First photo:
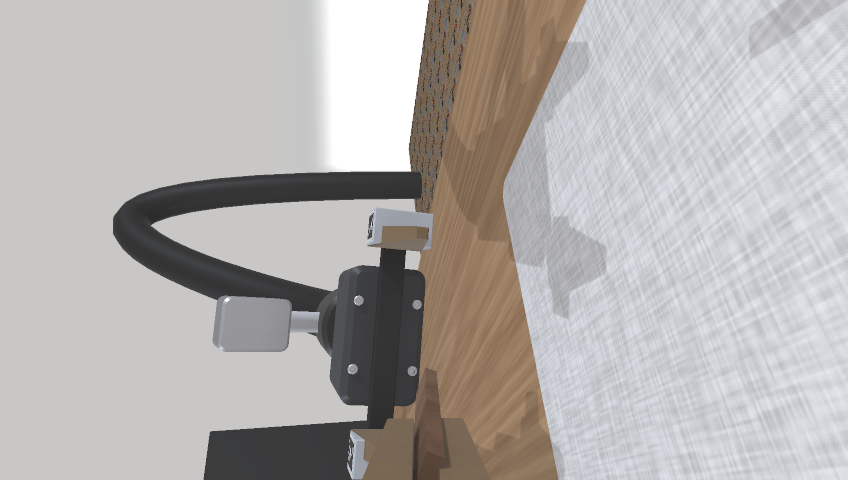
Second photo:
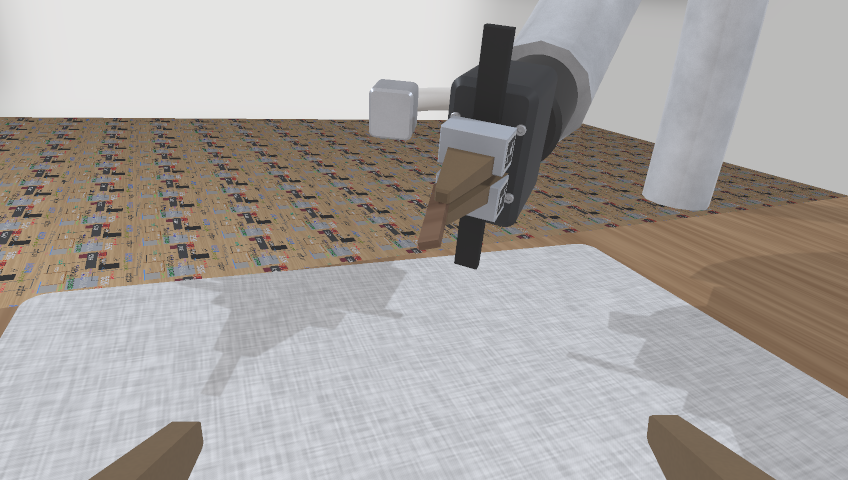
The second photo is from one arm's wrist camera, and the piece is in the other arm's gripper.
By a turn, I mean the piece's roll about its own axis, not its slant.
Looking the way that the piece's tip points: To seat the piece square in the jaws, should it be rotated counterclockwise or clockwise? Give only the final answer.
Counterclockwise
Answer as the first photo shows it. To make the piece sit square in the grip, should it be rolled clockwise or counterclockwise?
Counterclockwise
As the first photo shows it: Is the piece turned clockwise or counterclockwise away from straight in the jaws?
Clockwise
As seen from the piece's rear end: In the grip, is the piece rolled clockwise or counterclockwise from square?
Clockwise
